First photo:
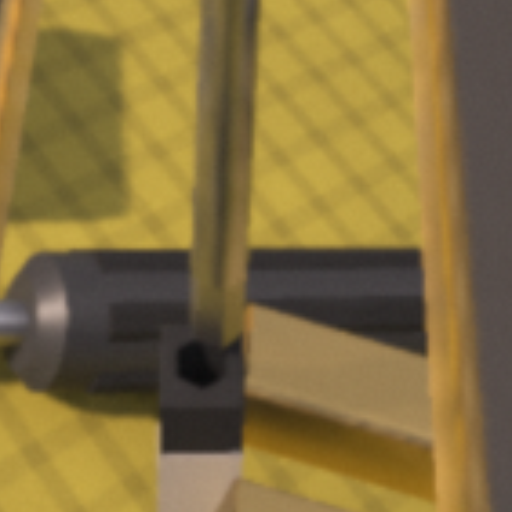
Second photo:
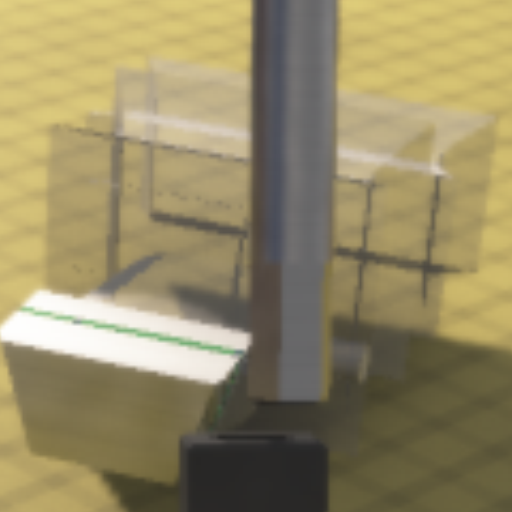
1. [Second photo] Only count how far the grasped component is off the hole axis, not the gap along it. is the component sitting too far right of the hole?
yes
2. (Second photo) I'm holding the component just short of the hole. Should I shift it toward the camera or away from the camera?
I should shift it away from the camera.
